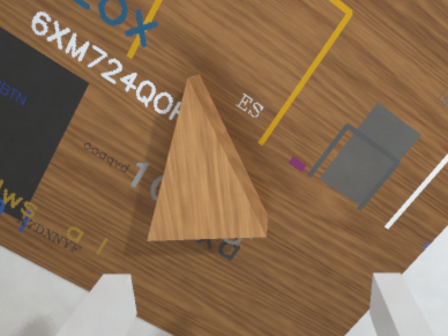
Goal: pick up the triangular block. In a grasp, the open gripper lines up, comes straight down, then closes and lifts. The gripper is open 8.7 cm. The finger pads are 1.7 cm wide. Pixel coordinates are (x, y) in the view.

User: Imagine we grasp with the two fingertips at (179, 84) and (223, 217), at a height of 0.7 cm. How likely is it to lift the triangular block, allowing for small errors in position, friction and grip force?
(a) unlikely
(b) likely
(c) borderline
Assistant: a
